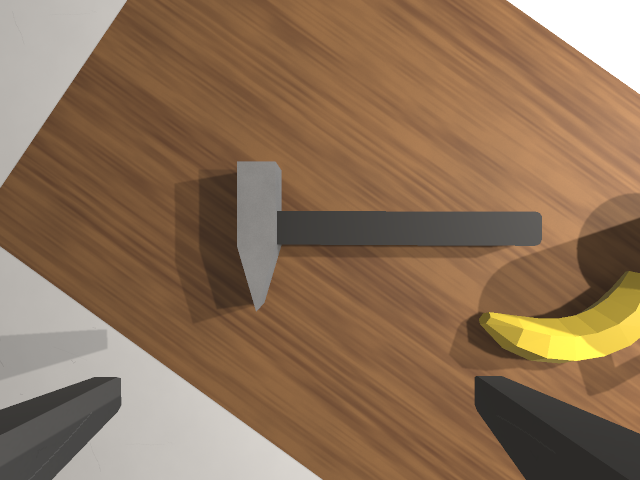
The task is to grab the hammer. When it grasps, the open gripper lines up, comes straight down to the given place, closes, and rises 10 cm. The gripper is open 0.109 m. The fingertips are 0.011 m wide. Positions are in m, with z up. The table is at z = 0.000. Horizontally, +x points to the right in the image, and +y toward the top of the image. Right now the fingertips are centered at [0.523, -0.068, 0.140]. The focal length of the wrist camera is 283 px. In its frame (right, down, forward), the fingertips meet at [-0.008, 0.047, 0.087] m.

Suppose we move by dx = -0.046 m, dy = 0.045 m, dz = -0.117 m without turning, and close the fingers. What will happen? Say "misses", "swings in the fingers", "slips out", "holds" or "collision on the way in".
holds

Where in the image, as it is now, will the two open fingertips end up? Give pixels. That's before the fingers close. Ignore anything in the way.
[175, 240] and [325, 238]

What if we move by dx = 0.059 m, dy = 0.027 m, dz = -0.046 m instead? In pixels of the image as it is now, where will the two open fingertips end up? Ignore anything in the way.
[314, 280] and [551, 278]

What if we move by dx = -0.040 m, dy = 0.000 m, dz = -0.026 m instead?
[70, 355] and [338, 353]

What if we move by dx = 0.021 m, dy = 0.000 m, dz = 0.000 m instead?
[187, 392] and [544, 391]
